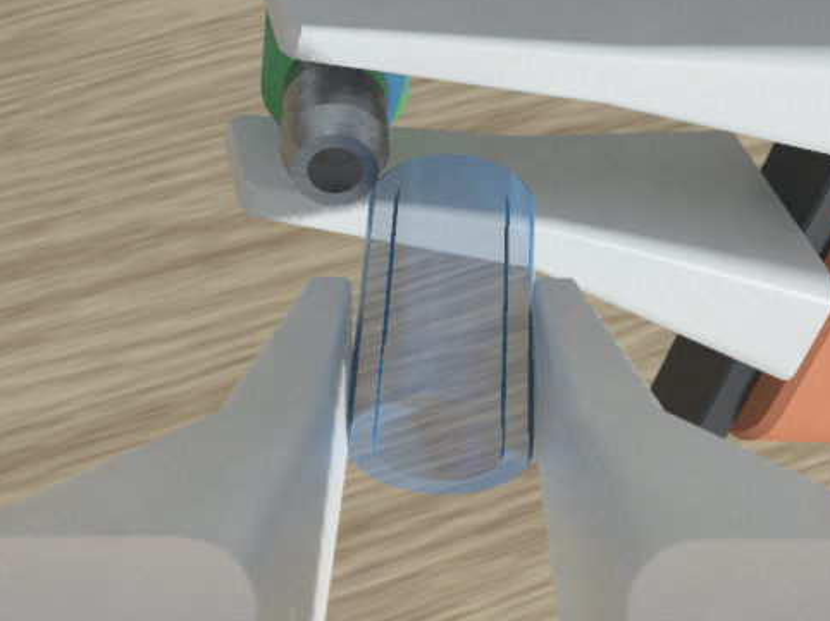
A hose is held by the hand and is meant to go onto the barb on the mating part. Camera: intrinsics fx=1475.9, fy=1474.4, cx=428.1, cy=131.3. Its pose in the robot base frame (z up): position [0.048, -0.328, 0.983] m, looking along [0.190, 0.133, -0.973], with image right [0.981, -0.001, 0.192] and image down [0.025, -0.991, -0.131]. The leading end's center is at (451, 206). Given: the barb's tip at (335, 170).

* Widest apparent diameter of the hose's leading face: 165 px
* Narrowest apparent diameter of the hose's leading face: 104 px
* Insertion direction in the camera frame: [-0.05, -0.55, 0.83]
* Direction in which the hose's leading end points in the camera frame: [0.05, -0.74, 0.67]
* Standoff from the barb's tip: 2 mm
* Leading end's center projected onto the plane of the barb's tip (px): (450, 193)
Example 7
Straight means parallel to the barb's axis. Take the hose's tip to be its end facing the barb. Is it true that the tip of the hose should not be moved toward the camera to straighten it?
Yes
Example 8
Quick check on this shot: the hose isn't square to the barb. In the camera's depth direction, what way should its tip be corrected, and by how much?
Away from the camera, 14.0°
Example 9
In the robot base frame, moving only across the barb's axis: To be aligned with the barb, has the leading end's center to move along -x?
Yes
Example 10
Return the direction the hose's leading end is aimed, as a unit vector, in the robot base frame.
[0.16, 0.82, -0.55]
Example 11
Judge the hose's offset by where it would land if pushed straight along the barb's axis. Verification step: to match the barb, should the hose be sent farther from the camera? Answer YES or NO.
NO
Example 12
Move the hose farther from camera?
No
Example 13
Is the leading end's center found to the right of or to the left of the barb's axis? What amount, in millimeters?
12 mm right
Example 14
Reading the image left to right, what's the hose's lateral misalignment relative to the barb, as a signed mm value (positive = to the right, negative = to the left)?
+12 mm
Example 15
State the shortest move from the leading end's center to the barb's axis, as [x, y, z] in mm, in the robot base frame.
[-12.3, 2.1, 0.3]
